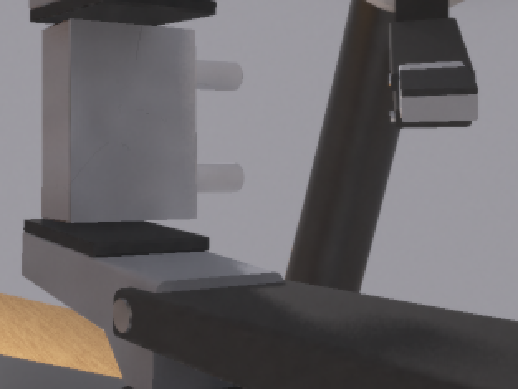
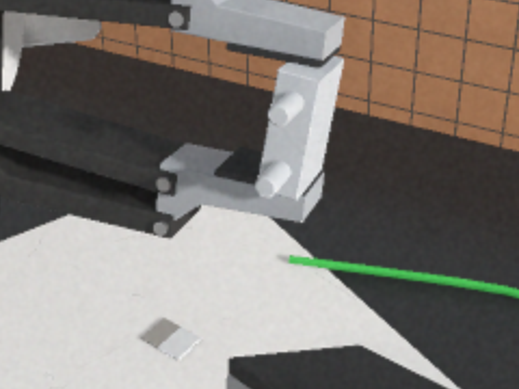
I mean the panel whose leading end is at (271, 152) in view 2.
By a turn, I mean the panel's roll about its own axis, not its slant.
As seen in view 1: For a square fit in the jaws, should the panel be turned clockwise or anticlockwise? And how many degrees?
Clockwise, 4.0 deg

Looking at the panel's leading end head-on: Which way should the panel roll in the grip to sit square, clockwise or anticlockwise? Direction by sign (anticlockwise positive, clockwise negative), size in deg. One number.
4.0

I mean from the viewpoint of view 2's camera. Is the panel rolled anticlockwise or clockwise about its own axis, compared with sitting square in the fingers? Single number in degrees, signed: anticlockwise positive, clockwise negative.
-4.0
